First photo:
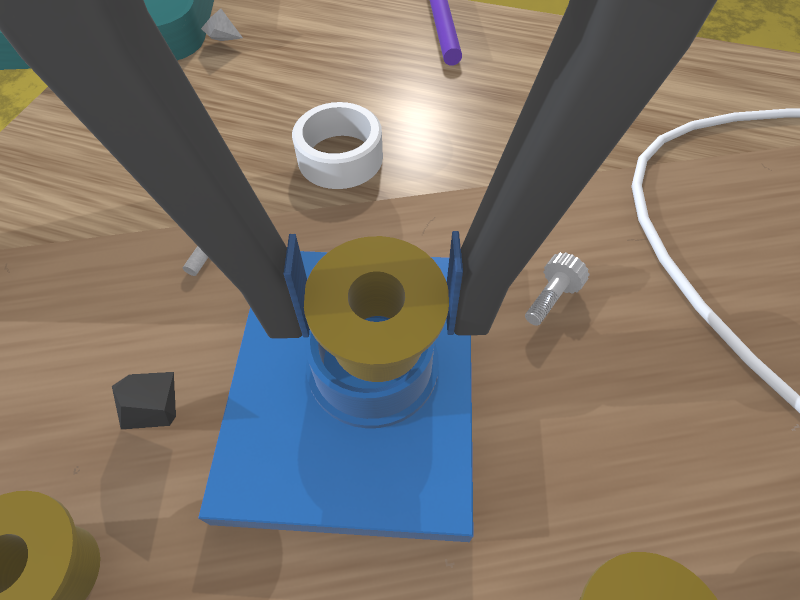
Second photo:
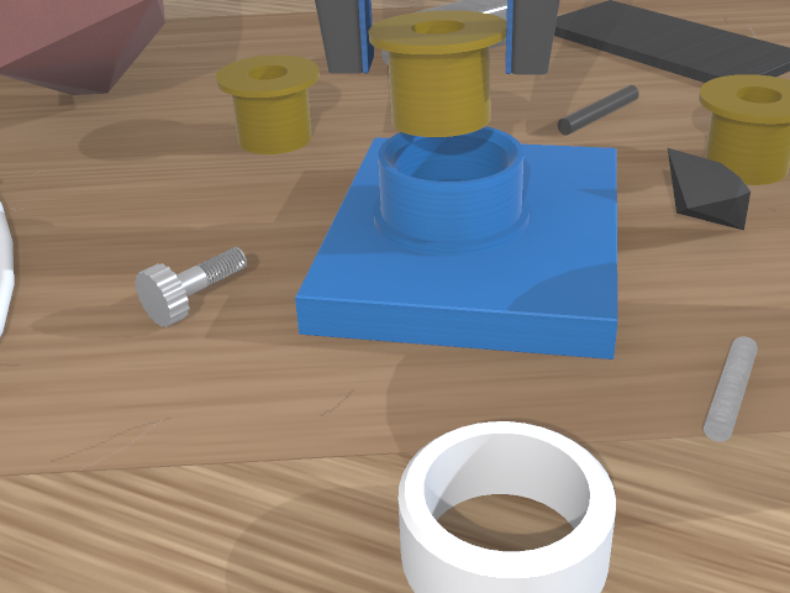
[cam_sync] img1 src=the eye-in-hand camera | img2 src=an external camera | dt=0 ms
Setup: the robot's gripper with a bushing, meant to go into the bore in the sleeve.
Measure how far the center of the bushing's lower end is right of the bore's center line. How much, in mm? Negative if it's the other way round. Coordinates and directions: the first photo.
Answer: +2.2
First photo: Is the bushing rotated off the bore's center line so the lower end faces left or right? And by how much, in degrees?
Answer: left, 1.3°
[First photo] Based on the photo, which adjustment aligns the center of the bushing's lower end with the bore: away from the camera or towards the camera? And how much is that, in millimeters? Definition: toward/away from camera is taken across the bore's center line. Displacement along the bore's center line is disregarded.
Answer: away, 4.2 mm
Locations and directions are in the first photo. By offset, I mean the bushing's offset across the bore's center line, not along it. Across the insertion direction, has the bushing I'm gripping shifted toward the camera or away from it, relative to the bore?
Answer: It has shifted toward the camera.
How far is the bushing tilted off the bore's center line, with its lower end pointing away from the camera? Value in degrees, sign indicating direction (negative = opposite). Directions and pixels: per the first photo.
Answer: +3.8
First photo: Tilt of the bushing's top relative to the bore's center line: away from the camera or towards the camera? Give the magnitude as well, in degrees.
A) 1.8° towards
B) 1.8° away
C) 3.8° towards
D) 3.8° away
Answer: C
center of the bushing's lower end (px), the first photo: (377, 337)
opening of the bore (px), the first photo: (369, 336)
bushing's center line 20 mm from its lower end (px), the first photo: (376, 302)
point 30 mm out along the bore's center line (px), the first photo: (362, 275)
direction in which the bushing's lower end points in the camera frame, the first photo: [-0.02, 0.48, 0.88]
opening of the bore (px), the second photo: (450, 151)
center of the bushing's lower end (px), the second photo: (441, 120)
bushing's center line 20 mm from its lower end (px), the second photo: (438, 39)
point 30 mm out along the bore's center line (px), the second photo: (450, 32)
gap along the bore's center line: 6.7 mm
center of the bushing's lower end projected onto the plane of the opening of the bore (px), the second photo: (441, 145)
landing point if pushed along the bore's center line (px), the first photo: (378, 349)
